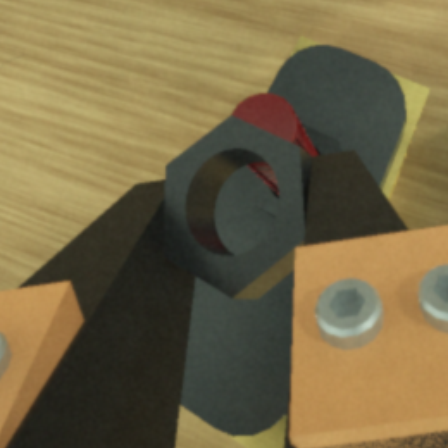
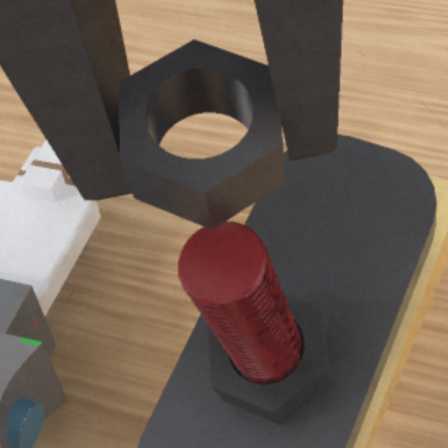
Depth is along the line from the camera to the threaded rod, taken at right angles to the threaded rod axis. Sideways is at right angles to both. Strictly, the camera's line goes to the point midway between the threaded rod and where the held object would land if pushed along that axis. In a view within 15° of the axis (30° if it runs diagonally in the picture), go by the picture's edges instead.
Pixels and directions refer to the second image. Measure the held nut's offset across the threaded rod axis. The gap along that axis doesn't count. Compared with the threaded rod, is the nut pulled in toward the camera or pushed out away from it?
Pushed out
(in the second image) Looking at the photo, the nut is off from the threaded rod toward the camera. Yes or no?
No
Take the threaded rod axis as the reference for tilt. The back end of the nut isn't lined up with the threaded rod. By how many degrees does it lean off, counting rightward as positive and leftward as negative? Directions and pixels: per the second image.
+7°
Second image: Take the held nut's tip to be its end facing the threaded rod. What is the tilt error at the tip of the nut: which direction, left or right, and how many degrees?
Left, 7°
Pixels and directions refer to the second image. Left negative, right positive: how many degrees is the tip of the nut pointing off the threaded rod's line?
-7°
